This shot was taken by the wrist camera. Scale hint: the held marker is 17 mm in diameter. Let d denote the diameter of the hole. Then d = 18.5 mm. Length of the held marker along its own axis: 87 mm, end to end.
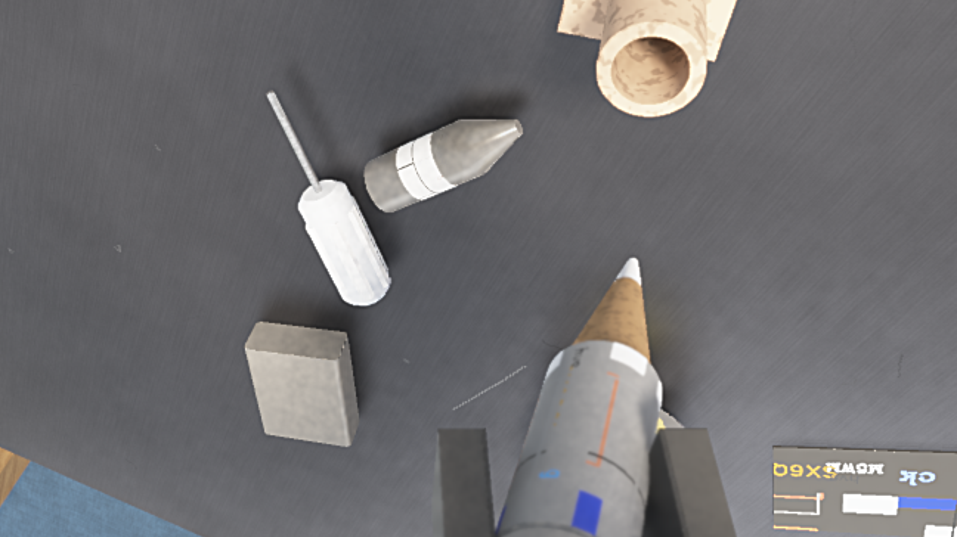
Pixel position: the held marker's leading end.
(632, 262)

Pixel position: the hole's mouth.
(650, 71)

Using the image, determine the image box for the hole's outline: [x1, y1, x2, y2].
[610, 36, 690, 104]

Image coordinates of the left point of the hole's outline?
(610, 70)

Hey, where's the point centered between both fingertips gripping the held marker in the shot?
(560, 468)

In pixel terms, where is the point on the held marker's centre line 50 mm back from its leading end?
(593, 428)

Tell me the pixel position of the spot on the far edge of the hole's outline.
(647, 104)

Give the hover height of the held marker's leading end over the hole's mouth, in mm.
74.6 mm

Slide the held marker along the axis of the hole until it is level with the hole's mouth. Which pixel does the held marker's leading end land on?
(651, 67)

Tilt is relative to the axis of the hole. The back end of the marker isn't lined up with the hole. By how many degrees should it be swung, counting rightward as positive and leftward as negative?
+4°

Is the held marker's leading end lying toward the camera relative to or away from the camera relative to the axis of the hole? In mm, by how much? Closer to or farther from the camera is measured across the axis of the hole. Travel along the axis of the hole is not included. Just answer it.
Toward, 1.2 mm

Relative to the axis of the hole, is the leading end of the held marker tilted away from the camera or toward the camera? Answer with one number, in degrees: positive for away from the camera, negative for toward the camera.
10

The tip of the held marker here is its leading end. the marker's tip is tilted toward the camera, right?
no
